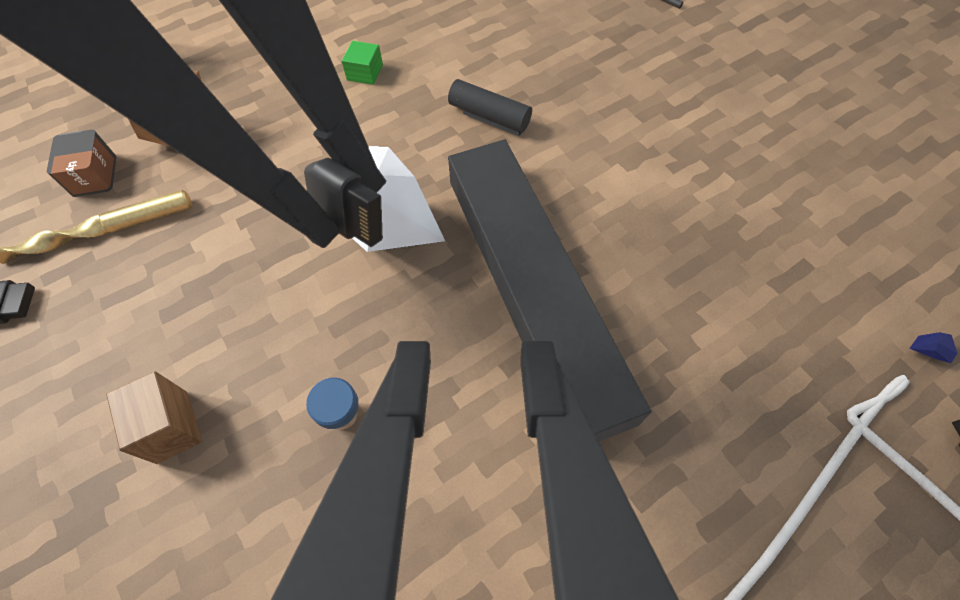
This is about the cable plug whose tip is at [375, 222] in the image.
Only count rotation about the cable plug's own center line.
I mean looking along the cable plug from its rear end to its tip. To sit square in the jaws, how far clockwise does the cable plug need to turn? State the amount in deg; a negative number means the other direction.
22
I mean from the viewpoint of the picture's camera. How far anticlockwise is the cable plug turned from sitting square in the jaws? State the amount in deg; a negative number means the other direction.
-22
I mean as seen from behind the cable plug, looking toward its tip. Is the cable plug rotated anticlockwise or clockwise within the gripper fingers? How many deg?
22 deg anticlockwise
